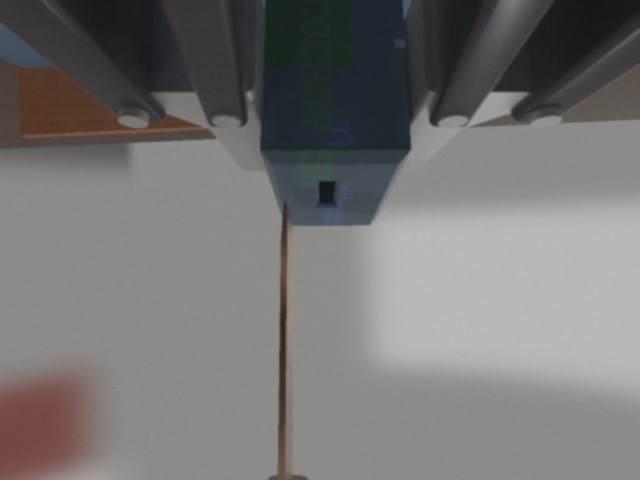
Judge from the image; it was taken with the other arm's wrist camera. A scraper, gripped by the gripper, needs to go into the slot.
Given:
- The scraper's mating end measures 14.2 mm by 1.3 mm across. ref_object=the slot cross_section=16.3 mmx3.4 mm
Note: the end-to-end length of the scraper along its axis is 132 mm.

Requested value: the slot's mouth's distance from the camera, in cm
8.8 cm
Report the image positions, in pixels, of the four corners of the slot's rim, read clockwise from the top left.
(318, 182), (336, 182), (333, 206), (319, 206)
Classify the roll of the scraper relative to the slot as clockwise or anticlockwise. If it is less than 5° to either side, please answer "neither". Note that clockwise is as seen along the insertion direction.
neither
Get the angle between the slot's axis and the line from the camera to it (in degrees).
71
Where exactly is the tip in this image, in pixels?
(288, 209)
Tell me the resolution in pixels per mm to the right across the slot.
4.6
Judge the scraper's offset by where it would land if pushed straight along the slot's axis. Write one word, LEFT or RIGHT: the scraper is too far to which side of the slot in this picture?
LEFT
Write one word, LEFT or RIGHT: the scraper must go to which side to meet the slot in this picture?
RIGHT
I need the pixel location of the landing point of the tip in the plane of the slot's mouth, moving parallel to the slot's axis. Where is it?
(288, 196)
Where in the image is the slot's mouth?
(326, 195)
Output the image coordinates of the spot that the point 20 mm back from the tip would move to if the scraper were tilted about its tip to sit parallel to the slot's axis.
(286, 302)
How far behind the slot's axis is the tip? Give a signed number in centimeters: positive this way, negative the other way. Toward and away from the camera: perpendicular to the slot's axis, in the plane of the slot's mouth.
0.07
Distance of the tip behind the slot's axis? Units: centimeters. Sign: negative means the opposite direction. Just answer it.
0.07
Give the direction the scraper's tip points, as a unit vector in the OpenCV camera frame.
[0.00, -0.98, 0.22]
